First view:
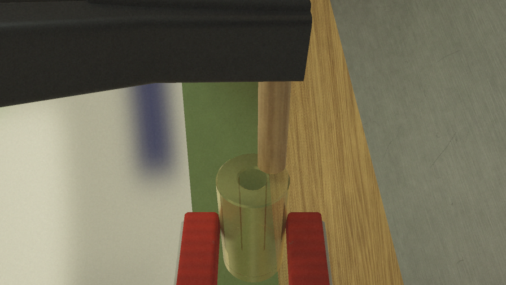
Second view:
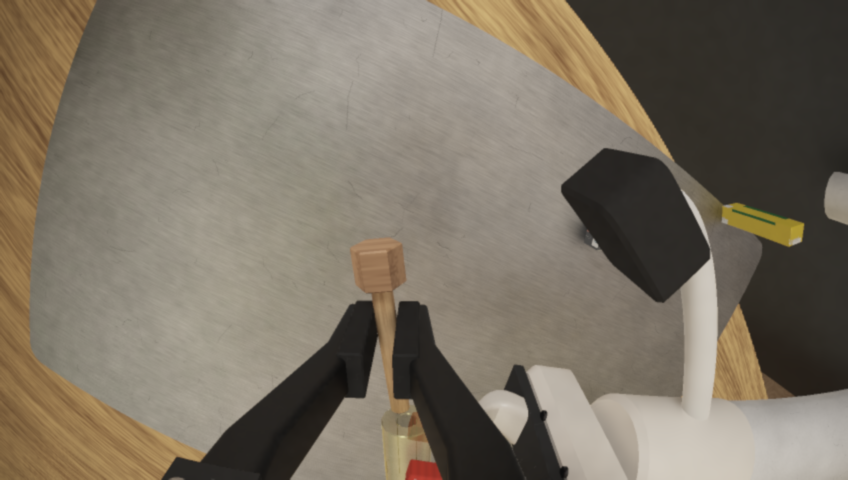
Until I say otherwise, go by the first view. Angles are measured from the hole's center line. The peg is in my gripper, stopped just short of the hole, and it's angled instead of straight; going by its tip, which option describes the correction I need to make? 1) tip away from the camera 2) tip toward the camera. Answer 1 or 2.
1
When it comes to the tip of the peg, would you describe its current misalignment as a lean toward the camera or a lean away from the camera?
Toward
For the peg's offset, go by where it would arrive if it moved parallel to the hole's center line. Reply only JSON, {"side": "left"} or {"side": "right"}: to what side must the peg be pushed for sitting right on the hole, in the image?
{"side": "left"}
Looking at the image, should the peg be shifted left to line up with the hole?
Yes
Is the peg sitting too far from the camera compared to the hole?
Yes
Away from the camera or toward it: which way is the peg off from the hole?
away
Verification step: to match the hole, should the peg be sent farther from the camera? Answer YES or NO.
NO
